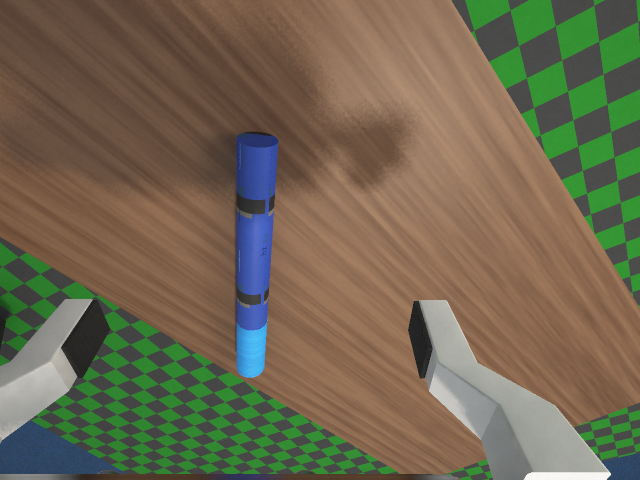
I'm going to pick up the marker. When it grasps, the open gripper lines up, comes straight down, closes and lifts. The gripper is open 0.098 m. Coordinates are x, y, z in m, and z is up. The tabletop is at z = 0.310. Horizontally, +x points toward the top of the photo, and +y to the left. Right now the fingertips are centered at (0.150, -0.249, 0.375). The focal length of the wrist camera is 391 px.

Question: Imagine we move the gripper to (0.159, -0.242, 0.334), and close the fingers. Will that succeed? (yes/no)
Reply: no

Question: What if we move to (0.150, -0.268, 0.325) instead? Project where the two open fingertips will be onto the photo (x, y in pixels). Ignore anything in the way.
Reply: (201, 227) and (431, 228)

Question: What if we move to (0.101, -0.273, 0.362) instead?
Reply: (213, 374) and (446, 374)

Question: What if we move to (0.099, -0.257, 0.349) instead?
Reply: (183, 350) and (400, 351)

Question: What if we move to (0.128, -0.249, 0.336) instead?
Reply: (161, 282) and (386, 283)
